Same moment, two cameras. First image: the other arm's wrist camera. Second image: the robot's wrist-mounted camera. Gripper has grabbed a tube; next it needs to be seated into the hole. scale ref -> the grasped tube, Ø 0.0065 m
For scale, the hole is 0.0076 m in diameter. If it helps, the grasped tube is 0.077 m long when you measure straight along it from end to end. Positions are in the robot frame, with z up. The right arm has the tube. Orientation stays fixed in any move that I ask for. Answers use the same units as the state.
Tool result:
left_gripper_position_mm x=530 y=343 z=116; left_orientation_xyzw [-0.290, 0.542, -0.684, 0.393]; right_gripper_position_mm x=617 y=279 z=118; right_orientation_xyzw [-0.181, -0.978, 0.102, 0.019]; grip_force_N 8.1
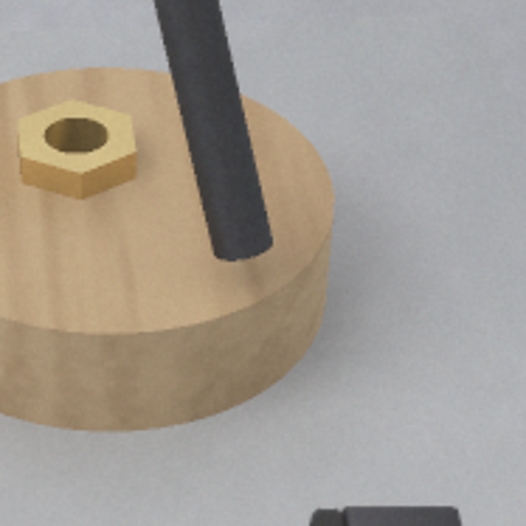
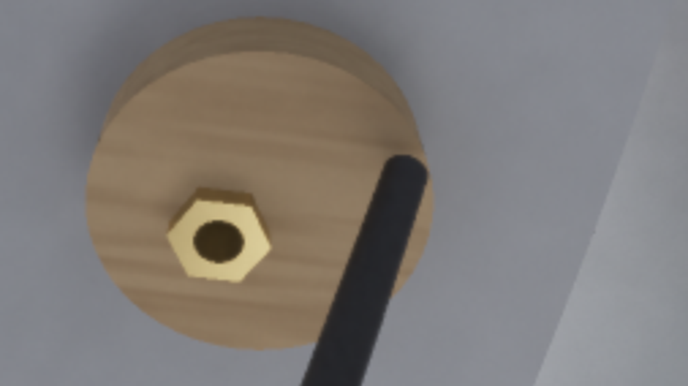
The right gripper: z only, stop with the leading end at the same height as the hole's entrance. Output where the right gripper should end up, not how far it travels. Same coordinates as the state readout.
x=617 y=279 z=117
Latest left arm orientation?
[-0.290, 0.542, -0.684, 0.393]
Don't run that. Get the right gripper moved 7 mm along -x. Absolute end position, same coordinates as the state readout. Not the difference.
x=610 y=279 z=118
